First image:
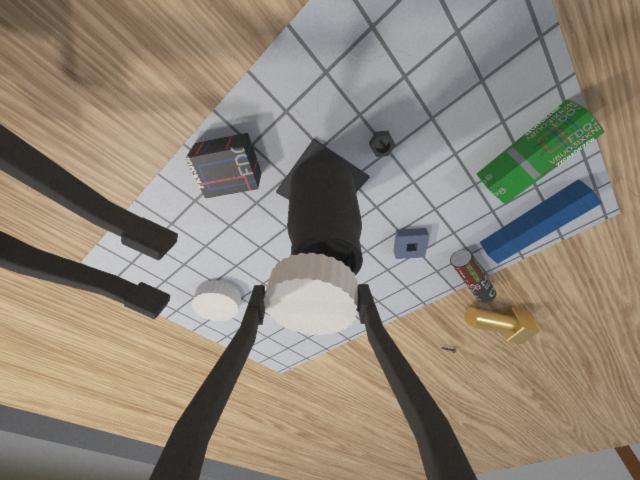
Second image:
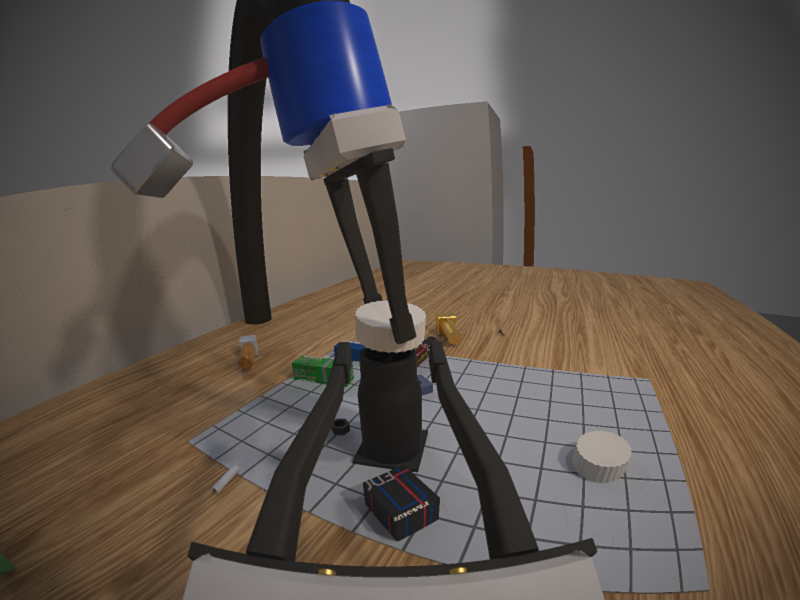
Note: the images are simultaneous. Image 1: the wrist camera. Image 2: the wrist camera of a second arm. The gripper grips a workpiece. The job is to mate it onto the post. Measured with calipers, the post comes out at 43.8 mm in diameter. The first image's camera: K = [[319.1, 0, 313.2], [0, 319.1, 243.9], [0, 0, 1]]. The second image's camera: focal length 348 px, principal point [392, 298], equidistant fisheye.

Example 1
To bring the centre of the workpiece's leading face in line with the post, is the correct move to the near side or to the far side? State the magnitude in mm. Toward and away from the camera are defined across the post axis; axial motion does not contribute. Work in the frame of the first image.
0.9 mm to the far side

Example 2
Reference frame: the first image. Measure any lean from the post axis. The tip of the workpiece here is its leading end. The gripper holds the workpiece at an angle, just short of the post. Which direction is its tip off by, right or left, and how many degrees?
Right, 7 degrees

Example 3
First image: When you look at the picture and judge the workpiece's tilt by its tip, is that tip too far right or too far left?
The tip is too far right.
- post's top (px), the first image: [326, 263]
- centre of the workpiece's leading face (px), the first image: [313, 284]
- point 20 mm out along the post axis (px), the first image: [328, 289]
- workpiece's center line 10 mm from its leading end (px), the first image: [311, 298]
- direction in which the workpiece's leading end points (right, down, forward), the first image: [0.12, -0.68, 0.72]
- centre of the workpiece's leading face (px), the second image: [389, 335]
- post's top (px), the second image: [387, 352]
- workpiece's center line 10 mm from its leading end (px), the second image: [390, 322]
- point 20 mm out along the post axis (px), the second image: [386, 327]
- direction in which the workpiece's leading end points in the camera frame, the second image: [-0.03, 0.93, 0.36]
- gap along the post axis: 16.6 mm
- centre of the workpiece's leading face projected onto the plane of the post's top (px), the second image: [390, 356]
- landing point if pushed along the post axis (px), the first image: [313, 263]

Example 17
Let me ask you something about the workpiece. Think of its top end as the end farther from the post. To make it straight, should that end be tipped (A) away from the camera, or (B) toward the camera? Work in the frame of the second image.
A
